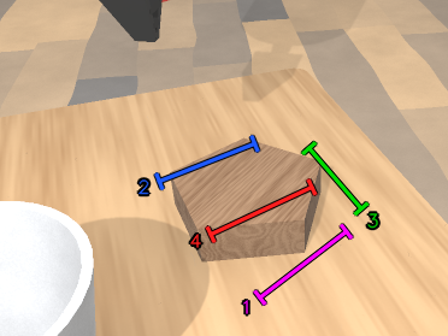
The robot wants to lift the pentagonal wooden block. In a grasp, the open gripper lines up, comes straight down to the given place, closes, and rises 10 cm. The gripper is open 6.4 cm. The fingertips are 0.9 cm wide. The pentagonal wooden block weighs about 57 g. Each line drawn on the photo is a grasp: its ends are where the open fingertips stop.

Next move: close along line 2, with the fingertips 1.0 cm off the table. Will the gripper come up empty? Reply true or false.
true
